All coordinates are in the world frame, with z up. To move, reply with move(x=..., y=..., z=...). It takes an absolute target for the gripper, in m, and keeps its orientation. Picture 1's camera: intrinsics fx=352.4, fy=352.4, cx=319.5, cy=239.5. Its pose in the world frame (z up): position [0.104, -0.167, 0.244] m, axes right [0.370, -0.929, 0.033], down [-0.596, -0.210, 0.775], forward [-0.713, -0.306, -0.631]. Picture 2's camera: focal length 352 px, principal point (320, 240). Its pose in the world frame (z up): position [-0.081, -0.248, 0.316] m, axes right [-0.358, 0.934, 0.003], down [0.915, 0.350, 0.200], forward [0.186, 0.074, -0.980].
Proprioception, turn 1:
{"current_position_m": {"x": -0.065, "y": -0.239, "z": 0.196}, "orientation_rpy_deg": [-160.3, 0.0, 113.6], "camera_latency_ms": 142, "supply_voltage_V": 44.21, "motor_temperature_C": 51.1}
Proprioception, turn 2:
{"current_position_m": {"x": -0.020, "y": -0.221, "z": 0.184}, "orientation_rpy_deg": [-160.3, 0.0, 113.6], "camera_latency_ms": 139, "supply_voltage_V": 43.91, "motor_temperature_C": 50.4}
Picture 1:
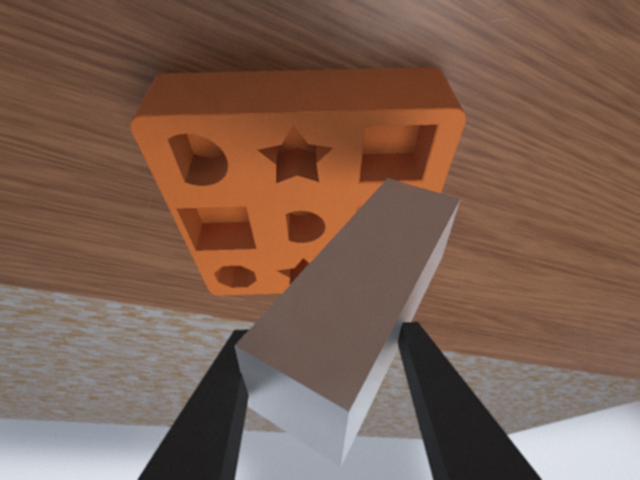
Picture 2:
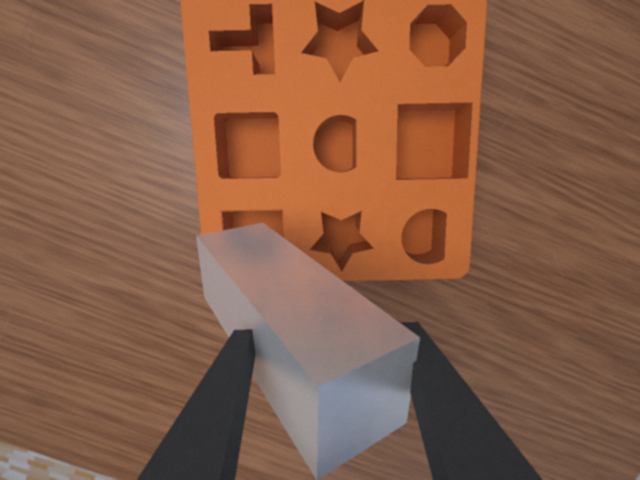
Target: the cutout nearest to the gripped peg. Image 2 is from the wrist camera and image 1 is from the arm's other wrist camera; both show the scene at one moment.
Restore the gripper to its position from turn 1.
move(x=-0.065, y=-0.239, z=0.196)
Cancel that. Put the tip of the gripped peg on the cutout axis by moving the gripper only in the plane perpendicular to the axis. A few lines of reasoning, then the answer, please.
Now at {"x": -0.020, "y": -0.221, "z": 0.184}
Move by {"x": -0.001, "y": 0.001, "z": 0.000}
x: -0.020 - 0.001 = -0.021
y: -0.221 + 0.001 = -0.220
z: 0.184 + 0.000 = 0.184
Final answer: move(x=-0.021, y=-0.220, z=0.184)
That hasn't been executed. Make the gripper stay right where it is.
move(x=-0.020, y=-0.221, z=0.184)
